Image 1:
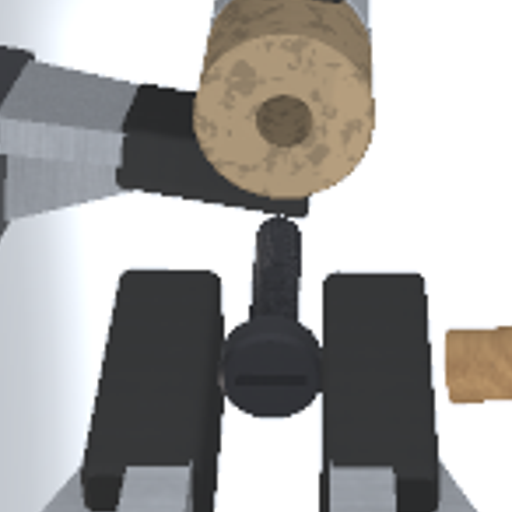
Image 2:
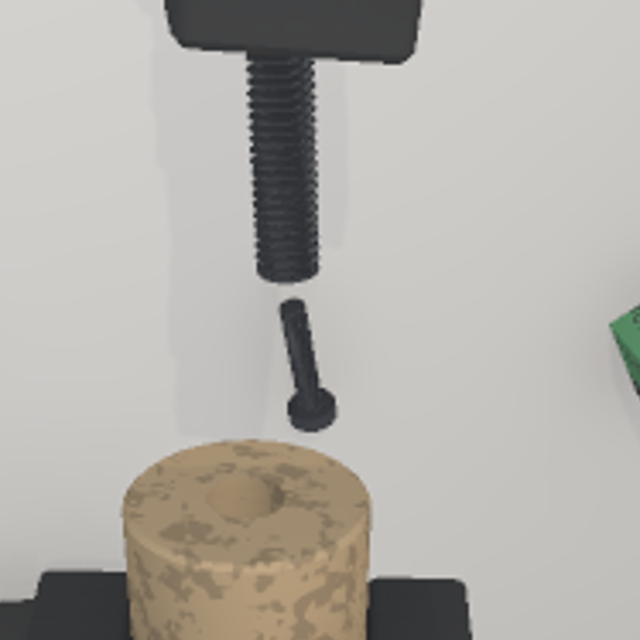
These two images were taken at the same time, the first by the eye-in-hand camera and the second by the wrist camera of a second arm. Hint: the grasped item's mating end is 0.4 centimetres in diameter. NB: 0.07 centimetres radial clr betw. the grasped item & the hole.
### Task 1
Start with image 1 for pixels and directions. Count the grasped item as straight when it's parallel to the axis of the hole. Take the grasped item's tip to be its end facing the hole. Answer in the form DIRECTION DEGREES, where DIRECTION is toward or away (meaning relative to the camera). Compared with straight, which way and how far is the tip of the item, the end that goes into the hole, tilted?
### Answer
away 2.1
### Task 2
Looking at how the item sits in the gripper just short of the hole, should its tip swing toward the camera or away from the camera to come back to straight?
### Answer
Its tip should swing 2.1° toward the camera.
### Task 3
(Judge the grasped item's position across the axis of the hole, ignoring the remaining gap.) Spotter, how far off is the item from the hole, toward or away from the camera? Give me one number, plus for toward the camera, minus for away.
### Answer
-2.8 mm
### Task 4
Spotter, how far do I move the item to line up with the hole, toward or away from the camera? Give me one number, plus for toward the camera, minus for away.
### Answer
+2.8 mm
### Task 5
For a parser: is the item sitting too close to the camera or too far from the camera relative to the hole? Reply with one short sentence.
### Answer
It is too far from the camera.
